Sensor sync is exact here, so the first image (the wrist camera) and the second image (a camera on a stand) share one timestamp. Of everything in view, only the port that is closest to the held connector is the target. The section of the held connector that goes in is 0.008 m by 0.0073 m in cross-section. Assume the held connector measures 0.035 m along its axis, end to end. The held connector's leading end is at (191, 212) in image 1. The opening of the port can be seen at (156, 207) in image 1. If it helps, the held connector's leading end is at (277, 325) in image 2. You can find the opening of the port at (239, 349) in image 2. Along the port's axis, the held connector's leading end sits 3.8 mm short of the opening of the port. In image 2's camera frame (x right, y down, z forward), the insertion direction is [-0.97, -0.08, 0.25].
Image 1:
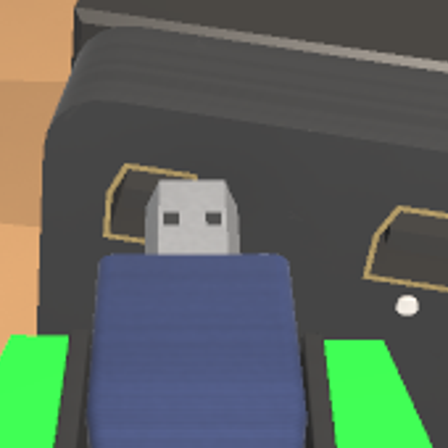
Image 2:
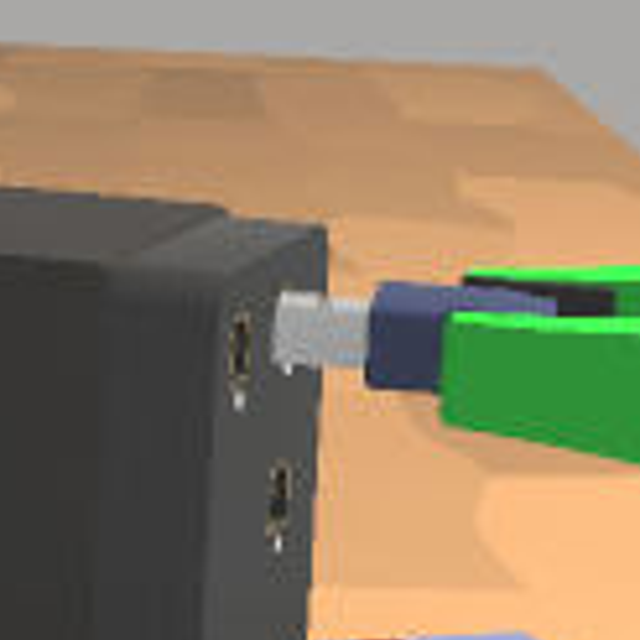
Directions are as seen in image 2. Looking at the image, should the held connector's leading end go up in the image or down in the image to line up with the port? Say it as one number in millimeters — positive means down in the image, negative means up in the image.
3.4
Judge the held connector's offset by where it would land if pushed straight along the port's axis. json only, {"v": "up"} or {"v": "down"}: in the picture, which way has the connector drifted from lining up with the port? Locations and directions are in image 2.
{"v": "up"}
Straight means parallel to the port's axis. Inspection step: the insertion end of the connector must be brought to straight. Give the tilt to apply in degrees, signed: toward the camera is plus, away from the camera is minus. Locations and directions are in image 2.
-7.3°
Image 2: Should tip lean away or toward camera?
away
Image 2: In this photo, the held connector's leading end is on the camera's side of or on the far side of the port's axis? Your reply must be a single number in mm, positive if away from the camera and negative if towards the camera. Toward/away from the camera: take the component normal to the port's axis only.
2.9
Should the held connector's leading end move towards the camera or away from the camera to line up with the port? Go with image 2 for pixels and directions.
towards
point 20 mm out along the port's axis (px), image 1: (120, 352)
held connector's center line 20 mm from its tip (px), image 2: (435, 338)
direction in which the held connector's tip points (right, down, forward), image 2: [-0.99, -0.08, 0.12]
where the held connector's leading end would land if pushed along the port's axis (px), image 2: (247, 322)
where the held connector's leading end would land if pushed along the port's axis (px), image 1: (196, 188)
